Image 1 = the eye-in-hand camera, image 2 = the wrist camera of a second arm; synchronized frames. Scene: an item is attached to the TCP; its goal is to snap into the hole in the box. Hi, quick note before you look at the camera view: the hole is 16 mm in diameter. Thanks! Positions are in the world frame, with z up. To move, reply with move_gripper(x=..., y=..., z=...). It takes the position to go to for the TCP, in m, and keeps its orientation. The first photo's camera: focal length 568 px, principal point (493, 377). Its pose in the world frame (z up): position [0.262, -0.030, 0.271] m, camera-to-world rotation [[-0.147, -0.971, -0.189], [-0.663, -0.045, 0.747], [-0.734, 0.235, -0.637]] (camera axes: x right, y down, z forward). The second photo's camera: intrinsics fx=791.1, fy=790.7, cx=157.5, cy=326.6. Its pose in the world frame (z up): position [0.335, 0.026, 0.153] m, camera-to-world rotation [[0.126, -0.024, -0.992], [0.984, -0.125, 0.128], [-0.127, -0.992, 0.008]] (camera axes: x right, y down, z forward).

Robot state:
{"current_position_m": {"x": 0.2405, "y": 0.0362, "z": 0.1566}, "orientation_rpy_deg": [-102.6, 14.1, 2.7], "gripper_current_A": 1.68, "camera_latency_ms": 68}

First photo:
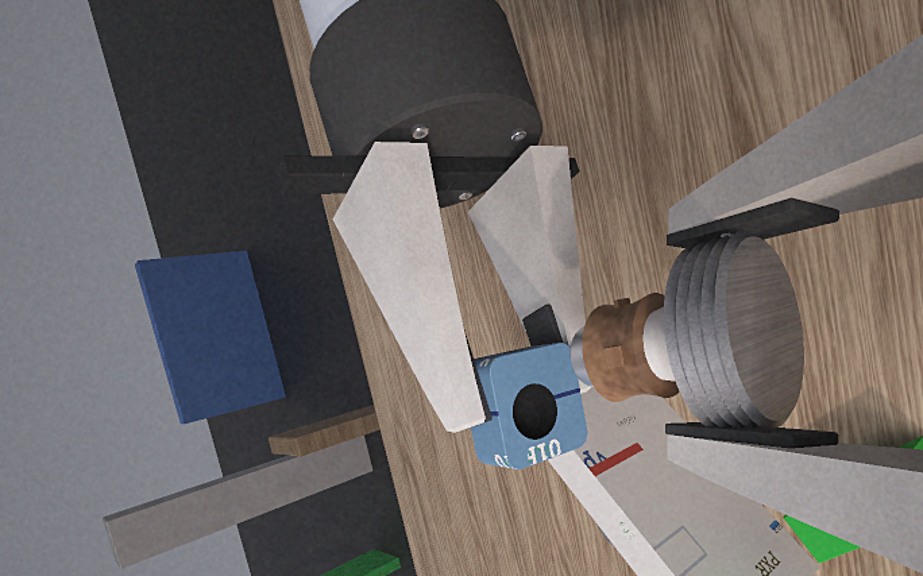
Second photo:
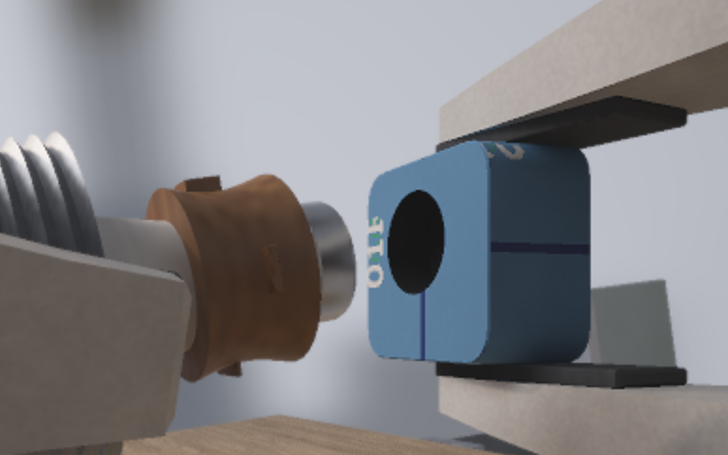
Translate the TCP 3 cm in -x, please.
move_gripper(x=0.2105, y=0.0362, z=0.1566)
